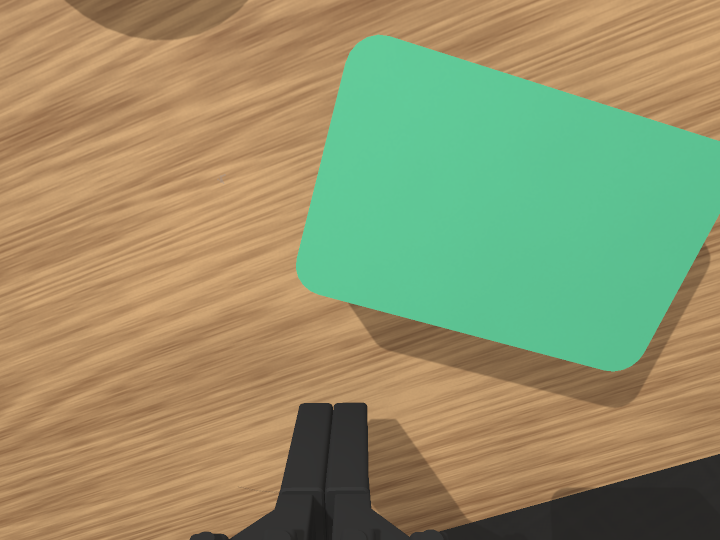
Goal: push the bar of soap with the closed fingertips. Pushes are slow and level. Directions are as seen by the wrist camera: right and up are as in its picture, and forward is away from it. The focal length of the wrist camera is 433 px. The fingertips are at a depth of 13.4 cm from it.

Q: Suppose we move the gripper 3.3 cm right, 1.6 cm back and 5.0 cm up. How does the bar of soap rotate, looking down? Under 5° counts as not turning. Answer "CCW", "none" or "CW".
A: none

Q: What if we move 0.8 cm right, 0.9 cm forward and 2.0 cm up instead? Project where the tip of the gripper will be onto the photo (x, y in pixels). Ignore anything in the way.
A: [359, 357]
